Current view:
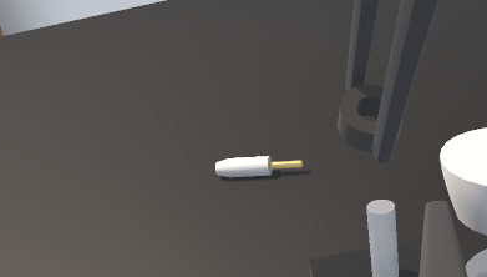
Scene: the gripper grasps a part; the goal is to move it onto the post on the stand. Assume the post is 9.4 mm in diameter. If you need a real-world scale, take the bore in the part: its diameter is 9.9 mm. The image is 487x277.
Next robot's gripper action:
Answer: Tilt the part's rear end 10 degrees left and 28 degrees to the far side, pivoting on its leading end. Shift the part 2 mm right and 7 mm to the near side. Then push it straight on.
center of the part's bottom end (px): [368, 127]
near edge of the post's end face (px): [381, 213]
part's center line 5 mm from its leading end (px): [370, 117]
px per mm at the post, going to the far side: 1.5
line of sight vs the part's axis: 41 degrees
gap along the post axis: 25 mm
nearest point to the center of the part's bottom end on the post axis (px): [375, 136]
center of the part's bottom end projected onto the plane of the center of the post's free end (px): [374, 196]
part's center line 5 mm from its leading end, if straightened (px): [367, 113]
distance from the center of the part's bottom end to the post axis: 8 mm
